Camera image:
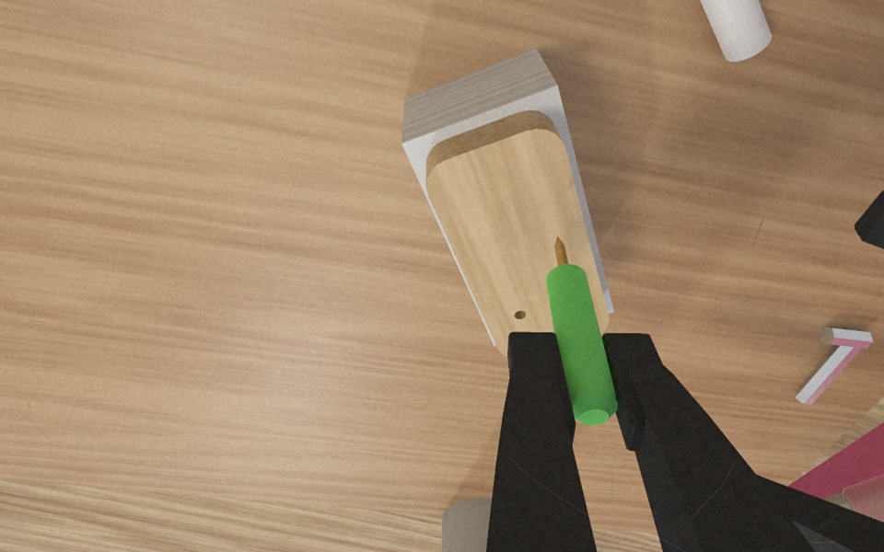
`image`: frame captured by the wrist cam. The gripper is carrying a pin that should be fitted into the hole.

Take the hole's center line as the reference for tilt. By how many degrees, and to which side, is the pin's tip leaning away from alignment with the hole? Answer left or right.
4.6 degrees, right

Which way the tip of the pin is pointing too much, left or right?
It points too much to the right.

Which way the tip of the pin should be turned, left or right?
It should be turned to the left.

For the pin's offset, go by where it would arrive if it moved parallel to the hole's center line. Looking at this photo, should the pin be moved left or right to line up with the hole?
It should be moved left.

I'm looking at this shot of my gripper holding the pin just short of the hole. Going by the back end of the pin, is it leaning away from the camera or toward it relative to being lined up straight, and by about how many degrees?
Away from the camera, 3.0°

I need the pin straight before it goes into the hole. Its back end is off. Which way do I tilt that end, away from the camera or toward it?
Toward the camera.

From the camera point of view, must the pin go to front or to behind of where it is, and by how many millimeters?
To behind, 29.7 mm

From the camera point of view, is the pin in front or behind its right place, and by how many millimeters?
In front, 29.7 mm
